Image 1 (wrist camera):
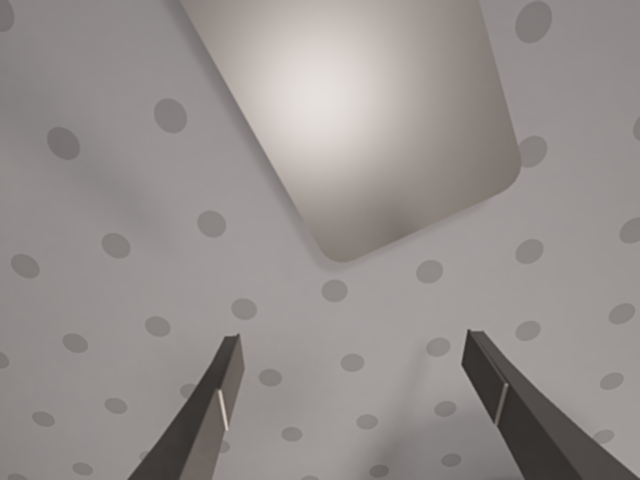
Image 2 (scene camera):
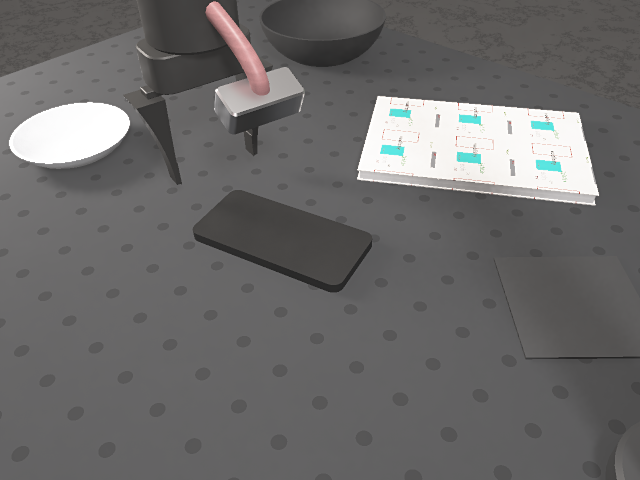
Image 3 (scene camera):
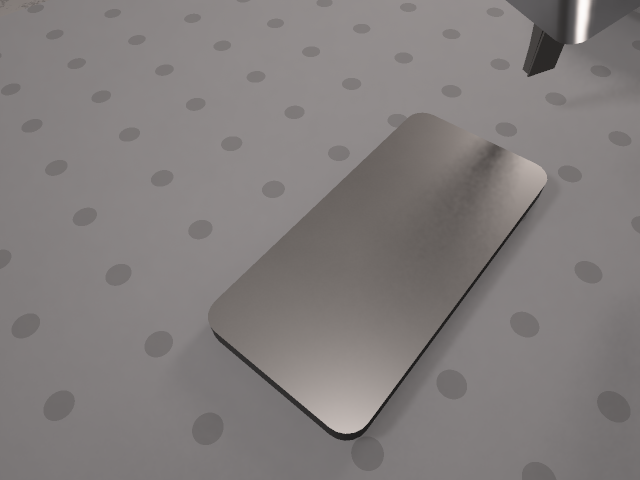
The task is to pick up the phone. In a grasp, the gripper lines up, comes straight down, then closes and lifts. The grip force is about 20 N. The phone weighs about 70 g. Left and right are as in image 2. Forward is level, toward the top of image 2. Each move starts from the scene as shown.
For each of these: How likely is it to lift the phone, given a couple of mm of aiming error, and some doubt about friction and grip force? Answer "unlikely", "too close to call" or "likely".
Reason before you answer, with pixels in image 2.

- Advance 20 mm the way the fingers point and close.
Open fingertips: [182, 197] and [251, 169]
Their height above the table: 4 mm
Way in: clear.
Between the pads: nothing. They close 18 mm to the side of it.
Answer: unlikely

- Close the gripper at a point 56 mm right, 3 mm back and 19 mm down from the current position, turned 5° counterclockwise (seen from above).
Open fingertips: [243, 199] and [305, 168]
Their height above the table: 4 mm
Way in: a finger hits the phone at [247, 199].
Answer: unlikely
